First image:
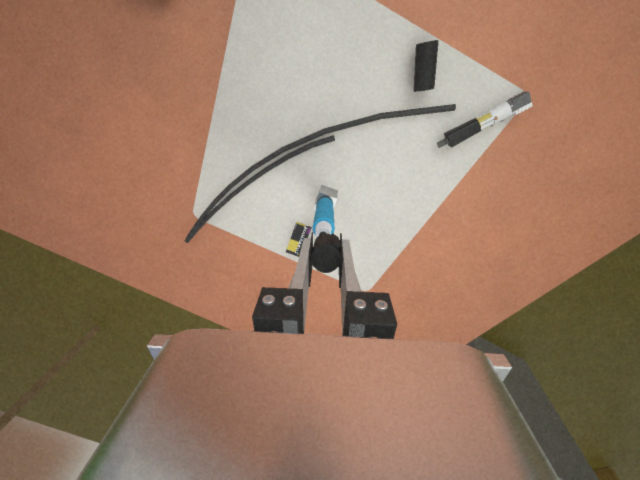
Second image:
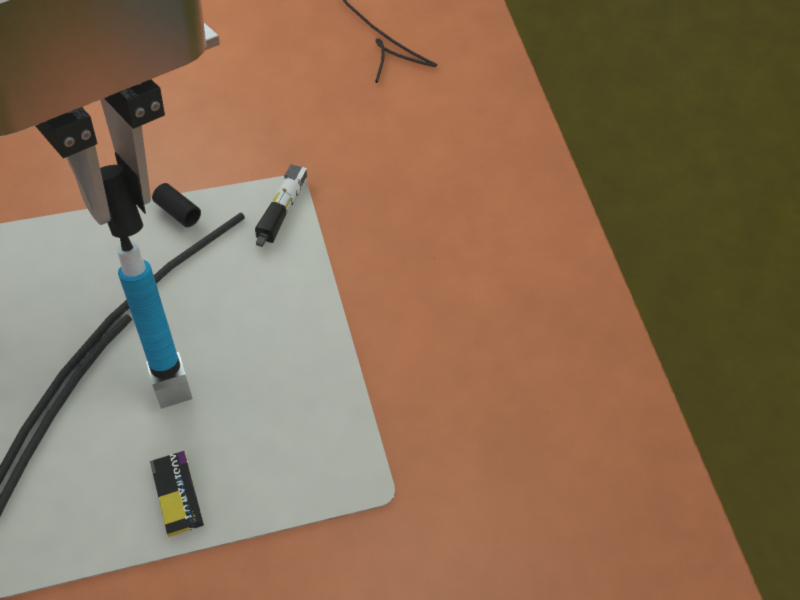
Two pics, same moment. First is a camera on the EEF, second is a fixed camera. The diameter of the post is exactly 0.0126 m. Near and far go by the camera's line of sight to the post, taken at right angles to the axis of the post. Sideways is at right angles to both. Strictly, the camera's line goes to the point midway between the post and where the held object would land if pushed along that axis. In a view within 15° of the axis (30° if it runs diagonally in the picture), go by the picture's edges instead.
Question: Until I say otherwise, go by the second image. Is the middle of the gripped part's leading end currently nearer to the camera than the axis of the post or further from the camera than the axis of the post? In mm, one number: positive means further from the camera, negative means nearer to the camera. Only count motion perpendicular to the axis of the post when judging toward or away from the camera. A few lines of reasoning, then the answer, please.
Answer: The second image: leading end at (127, 229), post at (122, 233)
The first image: leading end at (326, 245), post at (322, 240)
Let g be the gap along the axis, d the offset away from the second image's camera, and s the offset to the right in the second image
s ≈ 3.0 mm
In the second image it looks 1.2 mm out along the axis: 0.8 g + 0.6 d = 1.2
In the first image it looks 3.3 mm out along the axis: 0.37 g - 0.9 d + 0.25 s = 3.3
Solving: g = 2.8 mm, d = -1.7 mm
Answer: -1.7
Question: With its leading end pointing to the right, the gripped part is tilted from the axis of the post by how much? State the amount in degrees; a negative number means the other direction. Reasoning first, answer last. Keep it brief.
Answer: Leading end at (127, 229)
30 mm back along its center line: (109, 179)
If it were straight, that would be at (113, 183)
The difference has a component of 2.9 px to the left
At about 2.04 px/mm, that's 2.9 / 2.04 = 1.4 mm
Its back end leans asin(1.4 / 30) = 3° that way, so its leading end points to the right
Answer: 3
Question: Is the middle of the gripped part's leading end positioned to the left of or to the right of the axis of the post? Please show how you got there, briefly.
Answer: Leading end at (127, 229), post at (122, 233)
Gap along the axis ≈ 2.8 mm
Pushed straight on, it lands at (128, 233)
Its miss has a component of 5.8 px to the right
Scale that way ≈ 1.95 px/mm
Offset = 5.8 / 1.95 = 3.0 mm
Answer: right
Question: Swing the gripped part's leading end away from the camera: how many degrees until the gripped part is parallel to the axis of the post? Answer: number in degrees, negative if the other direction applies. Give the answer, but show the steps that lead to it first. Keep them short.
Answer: If it were straight, the gripped part would be seen about 54° from end-on
It's seen about 63° from end-on
Its back end leans 63 - 54 = 9° further from the camera, so its leading end points nearer to the camera
Answer: 9
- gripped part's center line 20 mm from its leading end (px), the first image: (325, 252)
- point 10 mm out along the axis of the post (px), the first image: (322, 245)
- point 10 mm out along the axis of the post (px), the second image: (118, 218)
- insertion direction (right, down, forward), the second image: [0.03, 0.72, 0.69]
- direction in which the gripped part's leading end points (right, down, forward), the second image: [0.14, 0.80, 0.58]
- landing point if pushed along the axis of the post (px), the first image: (326, 243)
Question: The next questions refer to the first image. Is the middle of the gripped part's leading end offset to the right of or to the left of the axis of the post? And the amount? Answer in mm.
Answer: 2.4 mm right
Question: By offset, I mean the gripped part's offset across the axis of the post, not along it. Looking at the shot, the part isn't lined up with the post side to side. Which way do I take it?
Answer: Left
